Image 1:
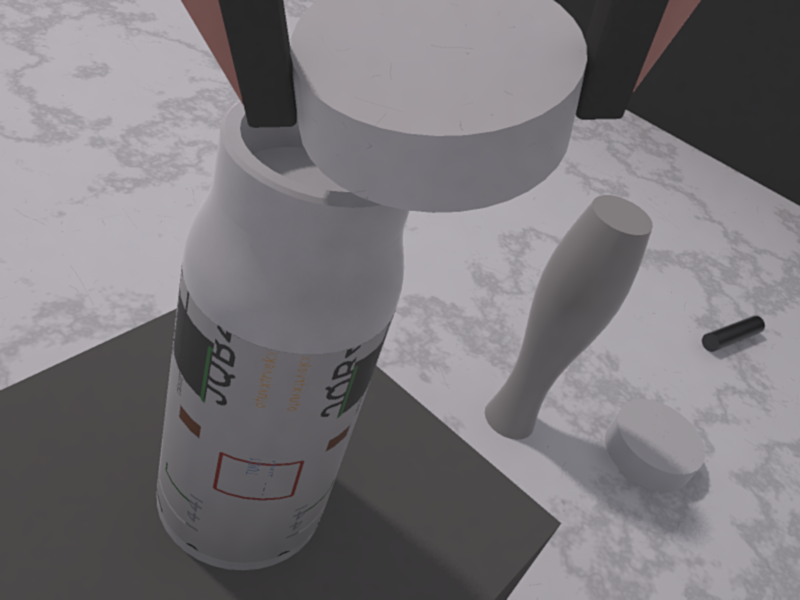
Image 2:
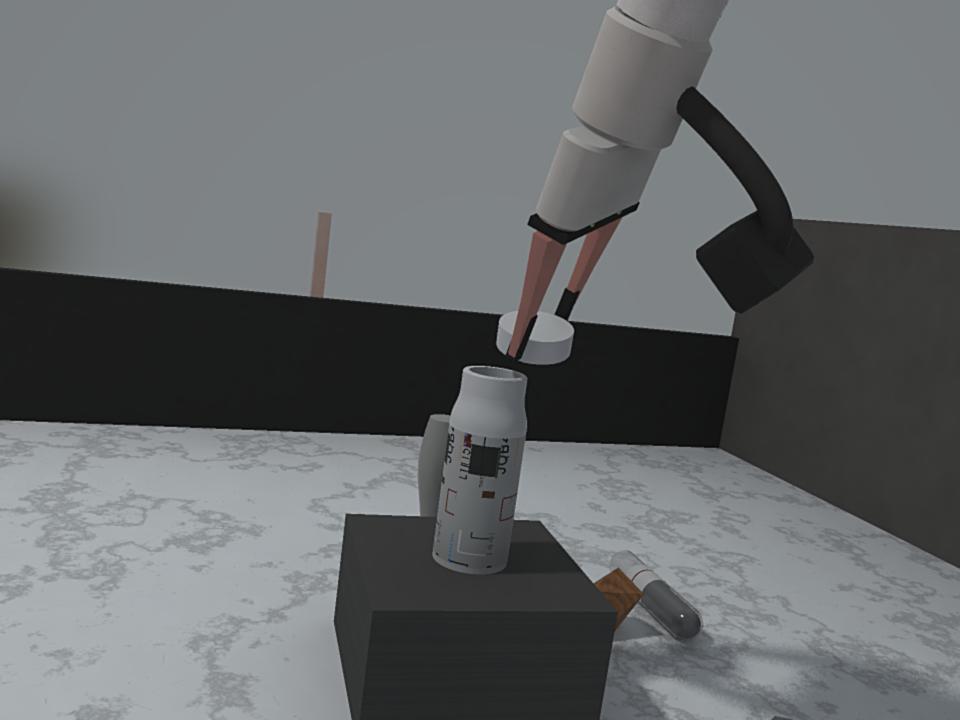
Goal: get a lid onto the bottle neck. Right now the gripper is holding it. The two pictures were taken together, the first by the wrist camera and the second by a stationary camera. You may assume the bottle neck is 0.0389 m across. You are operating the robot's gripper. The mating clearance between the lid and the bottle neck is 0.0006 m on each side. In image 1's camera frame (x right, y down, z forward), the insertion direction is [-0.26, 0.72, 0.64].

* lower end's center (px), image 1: (434, 119)
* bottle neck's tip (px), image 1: (324, 141)
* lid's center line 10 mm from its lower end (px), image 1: (437, 67)
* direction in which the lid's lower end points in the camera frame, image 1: [-0.01, 0.64, 0.77]
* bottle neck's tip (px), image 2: (495, 372)
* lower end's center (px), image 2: (533, 347)
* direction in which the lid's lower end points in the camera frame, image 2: [-0.11, 0.89, 0.45]
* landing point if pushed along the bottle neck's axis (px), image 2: (529, 375)
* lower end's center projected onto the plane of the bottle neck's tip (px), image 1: (407, 202)
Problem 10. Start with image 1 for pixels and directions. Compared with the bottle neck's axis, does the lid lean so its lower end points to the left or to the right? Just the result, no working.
right
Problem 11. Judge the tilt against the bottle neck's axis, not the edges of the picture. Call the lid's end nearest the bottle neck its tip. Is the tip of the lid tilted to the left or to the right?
The tip is tilted to the right.
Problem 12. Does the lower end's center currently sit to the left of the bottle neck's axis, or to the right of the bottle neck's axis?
right
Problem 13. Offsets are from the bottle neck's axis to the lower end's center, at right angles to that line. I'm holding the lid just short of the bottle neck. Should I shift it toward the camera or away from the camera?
I should shift it away from the camera.
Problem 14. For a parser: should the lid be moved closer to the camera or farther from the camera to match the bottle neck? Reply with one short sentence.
It should be moved farther from the camera.
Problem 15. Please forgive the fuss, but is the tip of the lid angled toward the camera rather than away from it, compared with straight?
No
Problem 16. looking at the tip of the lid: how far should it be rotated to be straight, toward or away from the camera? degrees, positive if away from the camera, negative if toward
-11°
